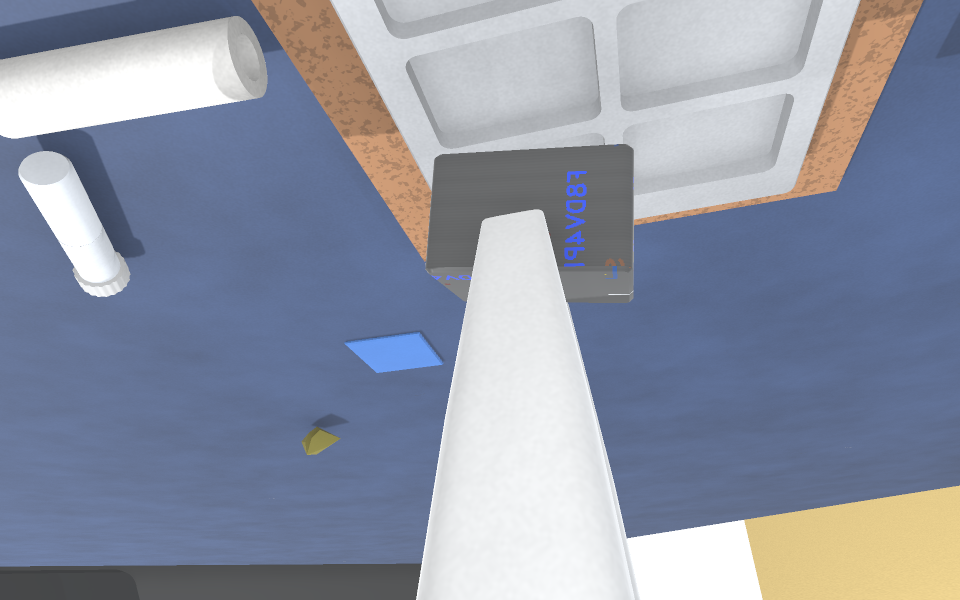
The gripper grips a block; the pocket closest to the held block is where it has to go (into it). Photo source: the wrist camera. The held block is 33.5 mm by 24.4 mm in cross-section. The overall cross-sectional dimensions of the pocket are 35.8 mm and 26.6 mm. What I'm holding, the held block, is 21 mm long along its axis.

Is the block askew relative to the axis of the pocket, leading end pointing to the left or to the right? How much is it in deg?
right, 8°

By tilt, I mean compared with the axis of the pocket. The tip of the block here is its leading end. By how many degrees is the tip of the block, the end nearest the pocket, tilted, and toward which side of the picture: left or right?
8° to the right

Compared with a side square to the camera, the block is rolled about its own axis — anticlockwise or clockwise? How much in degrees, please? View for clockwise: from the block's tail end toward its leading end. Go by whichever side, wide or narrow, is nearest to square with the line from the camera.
anticlockwise, 10°

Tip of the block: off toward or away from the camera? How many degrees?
Toward, 14°

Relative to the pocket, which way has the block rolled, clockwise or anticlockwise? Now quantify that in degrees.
0°
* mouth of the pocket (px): [508, 90]
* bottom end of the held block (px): [539, 177]
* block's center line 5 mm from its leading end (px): [538, 203]
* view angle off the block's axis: 66°
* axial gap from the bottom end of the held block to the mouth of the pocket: 22.9 mm
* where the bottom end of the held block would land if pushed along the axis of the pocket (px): [529, 86]
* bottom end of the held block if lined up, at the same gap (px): [516, 181]
